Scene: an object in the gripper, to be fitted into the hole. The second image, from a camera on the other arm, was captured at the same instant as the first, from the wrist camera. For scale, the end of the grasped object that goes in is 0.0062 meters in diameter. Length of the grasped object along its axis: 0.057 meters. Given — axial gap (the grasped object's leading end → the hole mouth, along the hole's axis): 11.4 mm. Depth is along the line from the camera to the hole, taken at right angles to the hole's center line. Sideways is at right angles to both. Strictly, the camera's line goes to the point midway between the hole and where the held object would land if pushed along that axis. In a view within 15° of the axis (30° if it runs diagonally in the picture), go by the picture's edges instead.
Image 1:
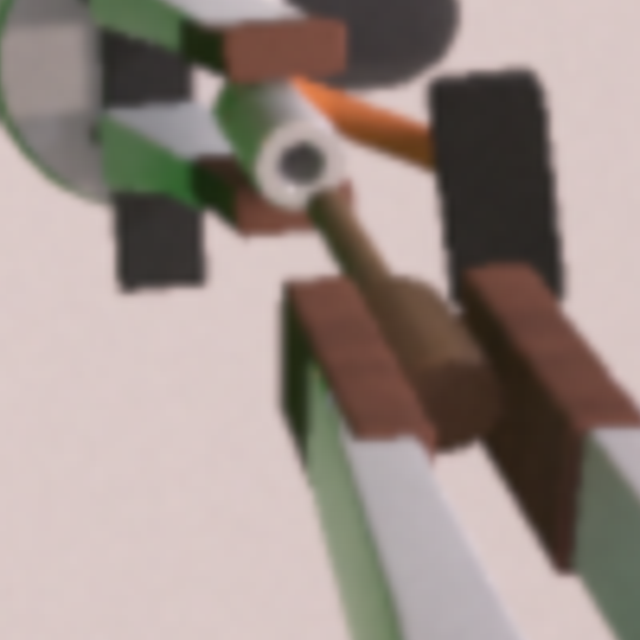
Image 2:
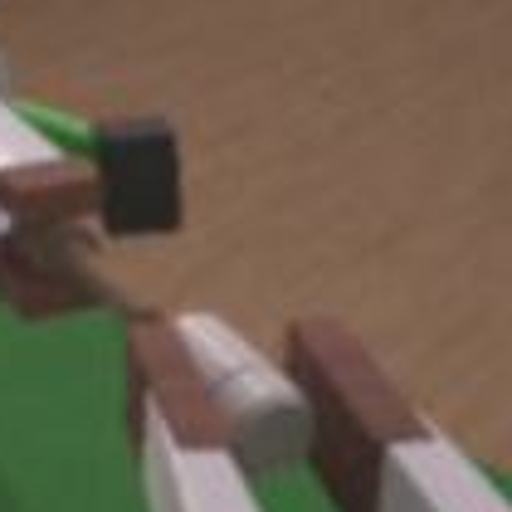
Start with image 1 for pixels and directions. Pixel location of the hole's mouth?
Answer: [301, 165]
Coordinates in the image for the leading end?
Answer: [324, 203]
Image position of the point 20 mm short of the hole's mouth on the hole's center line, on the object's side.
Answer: [343, 219]
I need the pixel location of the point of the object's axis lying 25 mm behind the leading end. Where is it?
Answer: [369, 279]
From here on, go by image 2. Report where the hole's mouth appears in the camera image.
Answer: [188, 351]
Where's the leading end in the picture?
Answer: [150, 322]
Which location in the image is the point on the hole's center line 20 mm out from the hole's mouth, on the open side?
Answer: [136, 300]
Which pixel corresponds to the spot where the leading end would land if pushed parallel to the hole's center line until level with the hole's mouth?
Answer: [181, 352]
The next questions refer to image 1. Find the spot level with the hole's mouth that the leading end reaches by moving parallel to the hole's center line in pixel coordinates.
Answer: [301, 173]
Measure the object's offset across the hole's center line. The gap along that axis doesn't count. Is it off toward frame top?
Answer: No
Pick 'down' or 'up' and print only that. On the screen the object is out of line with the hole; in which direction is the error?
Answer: down
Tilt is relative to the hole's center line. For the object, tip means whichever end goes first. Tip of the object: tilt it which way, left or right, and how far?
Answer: 4° to the left
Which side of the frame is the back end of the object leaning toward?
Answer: Left
